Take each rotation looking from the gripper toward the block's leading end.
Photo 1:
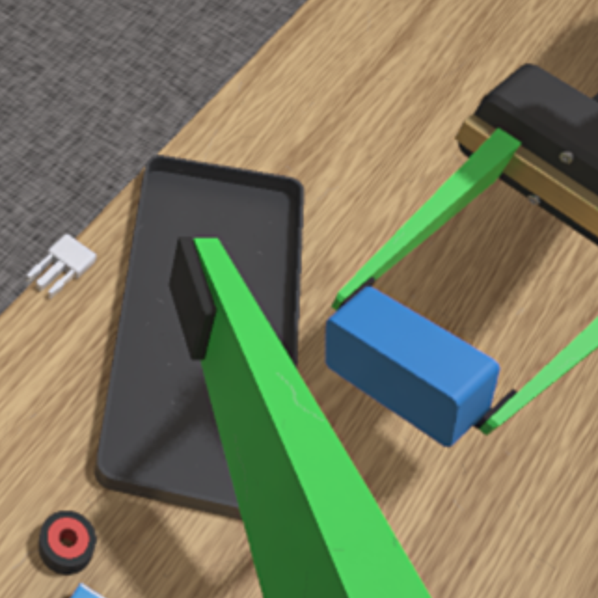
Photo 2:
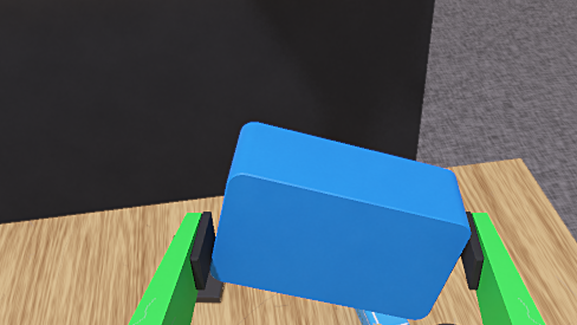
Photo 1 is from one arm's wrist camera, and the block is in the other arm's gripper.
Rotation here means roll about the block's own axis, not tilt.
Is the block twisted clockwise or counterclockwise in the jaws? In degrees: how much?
16 degrees clockwise
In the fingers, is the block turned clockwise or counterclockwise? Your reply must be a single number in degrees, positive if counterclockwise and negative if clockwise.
-16
